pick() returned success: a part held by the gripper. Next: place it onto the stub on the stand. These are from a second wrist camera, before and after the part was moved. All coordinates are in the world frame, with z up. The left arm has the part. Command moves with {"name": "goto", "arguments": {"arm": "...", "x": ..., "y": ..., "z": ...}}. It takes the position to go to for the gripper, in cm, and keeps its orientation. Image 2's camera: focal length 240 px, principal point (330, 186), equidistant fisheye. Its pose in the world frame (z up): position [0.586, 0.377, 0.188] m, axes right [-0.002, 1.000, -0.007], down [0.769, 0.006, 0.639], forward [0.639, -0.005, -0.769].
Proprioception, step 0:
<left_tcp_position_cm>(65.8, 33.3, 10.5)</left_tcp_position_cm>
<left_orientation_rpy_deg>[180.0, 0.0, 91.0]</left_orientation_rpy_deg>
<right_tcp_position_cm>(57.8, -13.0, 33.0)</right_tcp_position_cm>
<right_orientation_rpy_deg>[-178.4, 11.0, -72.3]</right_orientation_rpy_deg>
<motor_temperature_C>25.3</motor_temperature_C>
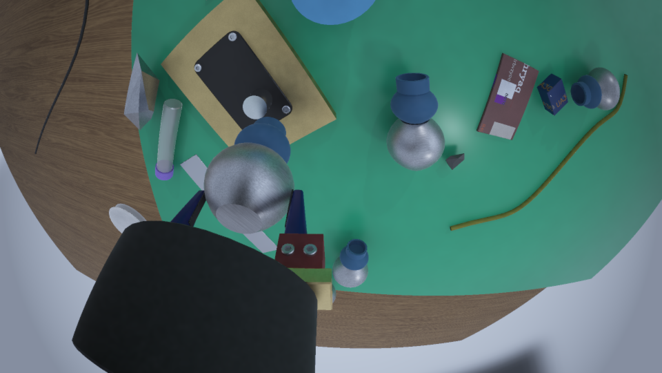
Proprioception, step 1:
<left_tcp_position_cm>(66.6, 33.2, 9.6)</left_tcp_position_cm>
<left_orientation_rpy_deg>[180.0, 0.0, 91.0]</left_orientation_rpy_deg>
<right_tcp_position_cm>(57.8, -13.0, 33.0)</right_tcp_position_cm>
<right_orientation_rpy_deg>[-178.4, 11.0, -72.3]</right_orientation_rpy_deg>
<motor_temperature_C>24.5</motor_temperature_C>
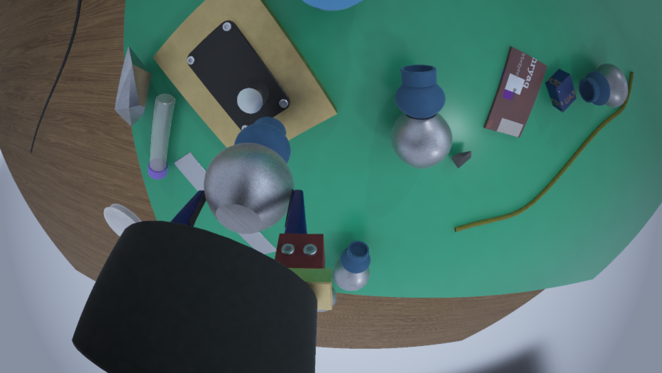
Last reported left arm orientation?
[180.0, 0.0, 91.0]
